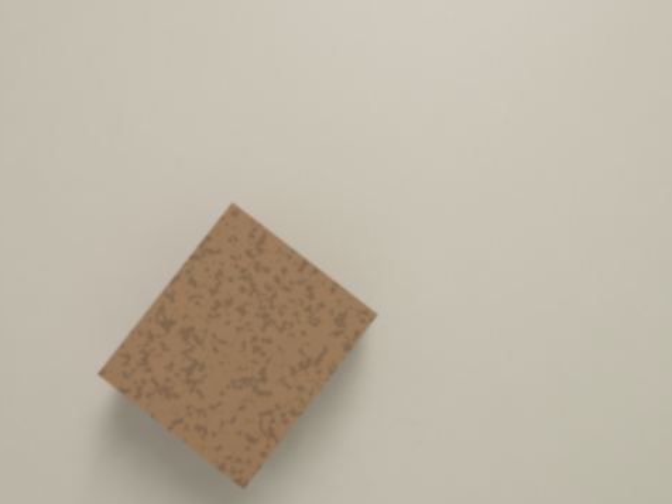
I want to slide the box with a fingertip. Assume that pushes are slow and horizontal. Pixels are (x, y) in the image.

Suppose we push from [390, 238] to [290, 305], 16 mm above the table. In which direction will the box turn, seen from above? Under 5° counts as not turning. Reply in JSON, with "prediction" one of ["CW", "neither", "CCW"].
{"prediction": "neither"}
